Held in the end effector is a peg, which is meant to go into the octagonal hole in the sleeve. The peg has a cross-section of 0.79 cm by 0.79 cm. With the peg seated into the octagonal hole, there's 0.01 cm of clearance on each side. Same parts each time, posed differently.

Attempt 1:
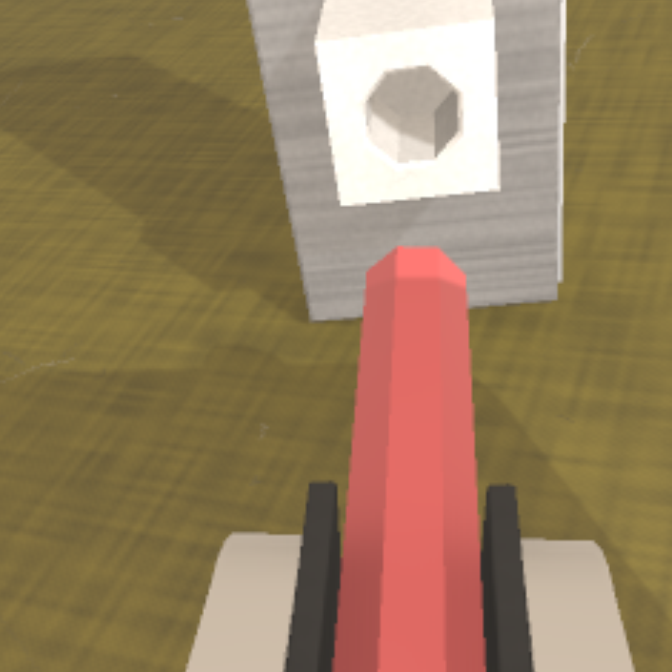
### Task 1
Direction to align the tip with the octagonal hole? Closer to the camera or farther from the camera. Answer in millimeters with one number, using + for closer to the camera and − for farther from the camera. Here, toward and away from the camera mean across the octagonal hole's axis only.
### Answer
7
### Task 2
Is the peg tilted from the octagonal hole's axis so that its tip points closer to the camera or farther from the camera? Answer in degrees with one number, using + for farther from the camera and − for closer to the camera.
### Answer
0

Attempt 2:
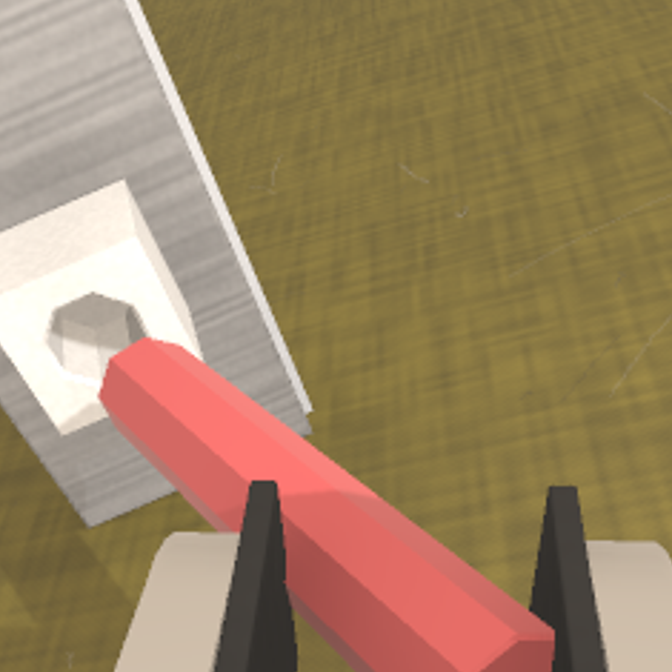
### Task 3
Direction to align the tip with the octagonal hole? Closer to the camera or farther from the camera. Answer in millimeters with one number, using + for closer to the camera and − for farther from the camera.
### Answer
-1
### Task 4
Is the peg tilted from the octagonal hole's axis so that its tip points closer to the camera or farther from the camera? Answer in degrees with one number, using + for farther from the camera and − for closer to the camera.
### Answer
6

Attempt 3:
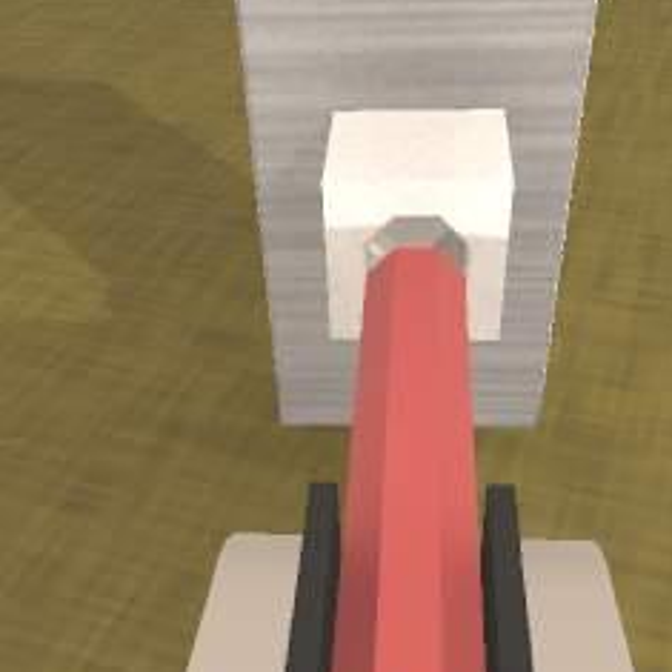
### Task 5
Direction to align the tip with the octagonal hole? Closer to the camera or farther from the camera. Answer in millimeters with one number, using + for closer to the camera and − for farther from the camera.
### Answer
0
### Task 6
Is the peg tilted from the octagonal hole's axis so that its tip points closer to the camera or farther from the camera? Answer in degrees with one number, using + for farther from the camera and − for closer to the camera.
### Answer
0

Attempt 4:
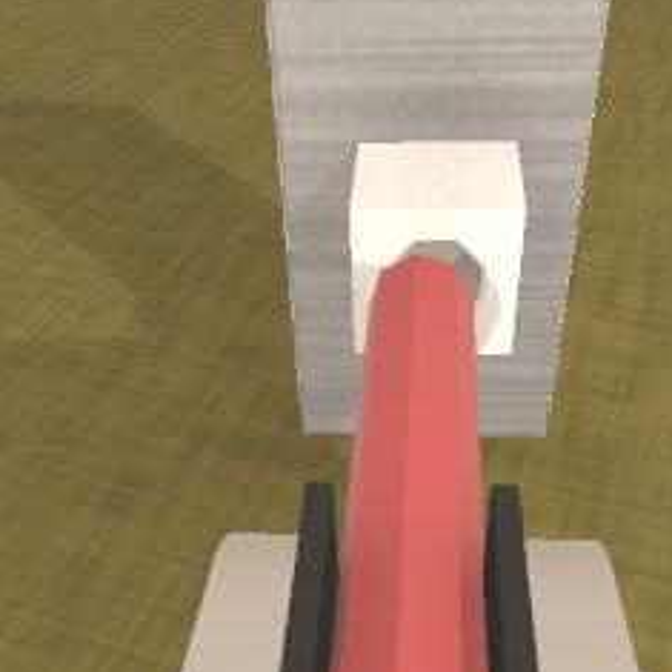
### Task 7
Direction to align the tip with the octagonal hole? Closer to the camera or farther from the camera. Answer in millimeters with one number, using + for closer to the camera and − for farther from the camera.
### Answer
-4
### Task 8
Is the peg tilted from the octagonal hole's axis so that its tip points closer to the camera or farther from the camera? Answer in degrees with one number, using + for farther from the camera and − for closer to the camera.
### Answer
1

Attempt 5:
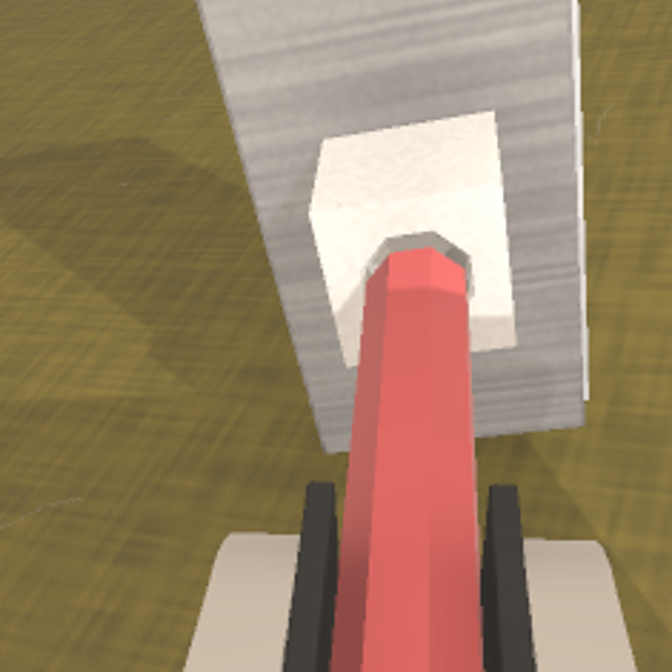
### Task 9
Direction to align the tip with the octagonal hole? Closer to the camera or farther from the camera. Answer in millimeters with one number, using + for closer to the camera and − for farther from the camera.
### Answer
0
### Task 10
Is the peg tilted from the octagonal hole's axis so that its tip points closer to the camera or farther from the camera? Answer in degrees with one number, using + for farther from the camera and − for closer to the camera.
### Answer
0

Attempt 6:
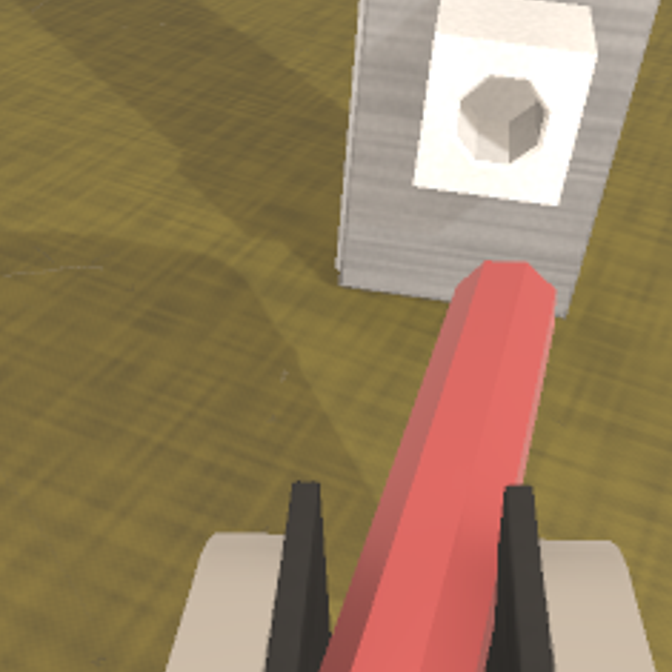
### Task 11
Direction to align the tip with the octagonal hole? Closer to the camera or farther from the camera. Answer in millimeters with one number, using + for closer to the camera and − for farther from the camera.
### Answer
4
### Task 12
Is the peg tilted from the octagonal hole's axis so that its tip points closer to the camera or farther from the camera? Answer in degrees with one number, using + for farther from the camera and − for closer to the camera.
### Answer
2
